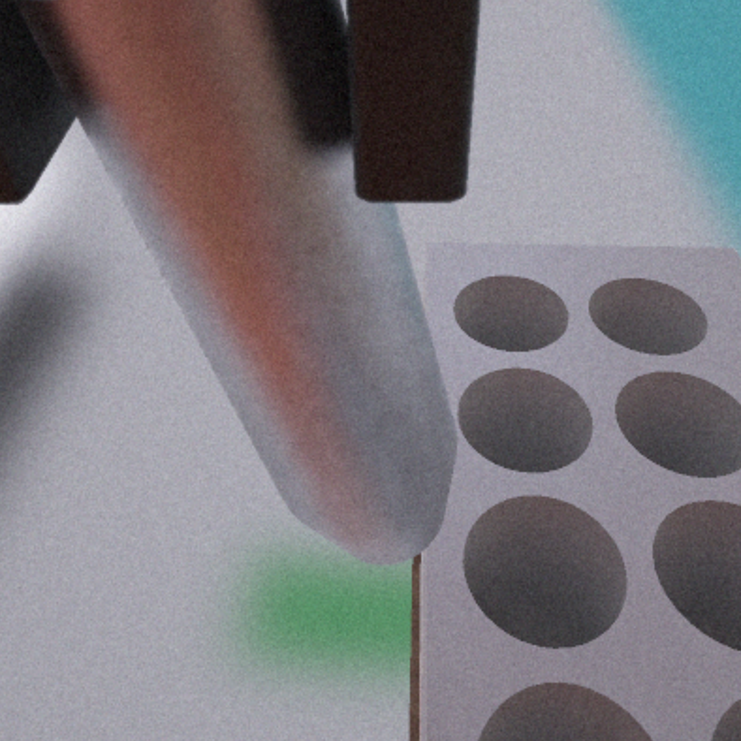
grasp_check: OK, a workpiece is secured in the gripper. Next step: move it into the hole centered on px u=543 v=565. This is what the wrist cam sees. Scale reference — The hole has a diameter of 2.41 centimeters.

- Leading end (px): (390, 511)
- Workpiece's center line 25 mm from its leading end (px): (341, 389)
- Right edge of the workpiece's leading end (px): (444, 512)
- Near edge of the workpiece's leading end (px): (381, 565)
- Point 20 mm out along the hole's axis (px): (559, 481)
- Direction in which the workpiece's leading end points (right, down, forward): [0.21, 0.78, 0.59]
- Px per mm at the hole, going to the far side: 6.2
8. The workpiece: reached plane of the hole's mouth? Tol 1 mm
No
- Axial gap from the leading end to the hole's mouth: 18 mm
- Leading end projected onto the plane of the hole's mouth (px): (391, 585)
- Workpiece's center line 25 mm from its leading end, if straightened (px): (388, 378)
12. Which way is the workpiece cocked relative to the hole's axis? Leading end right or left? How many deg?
11.5 degrees right
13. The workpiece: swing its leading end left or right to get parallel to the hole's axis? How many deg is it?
11.5 degrees left
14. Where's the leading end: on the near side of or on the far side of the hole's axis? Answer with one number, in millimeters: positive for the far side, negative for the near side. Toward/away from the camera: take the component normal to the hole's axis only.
-7
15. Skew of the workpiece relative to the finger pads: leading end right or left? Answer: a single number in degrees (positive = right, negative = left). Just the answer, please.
12.2
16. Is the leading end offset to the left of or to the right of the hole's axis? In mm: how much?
22 mm left
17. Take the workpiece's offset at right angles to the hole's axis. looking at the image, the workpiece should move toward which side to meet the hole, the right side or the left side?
the right side
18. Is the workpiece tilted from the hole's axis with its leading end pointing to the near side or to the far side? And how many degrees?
4.5 degrees to the far side
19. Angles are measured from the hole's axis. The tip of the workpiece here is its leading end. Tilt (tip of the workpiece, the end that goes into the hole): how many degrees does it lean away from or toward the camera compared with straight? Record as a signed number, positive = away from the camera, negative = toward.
4.5°
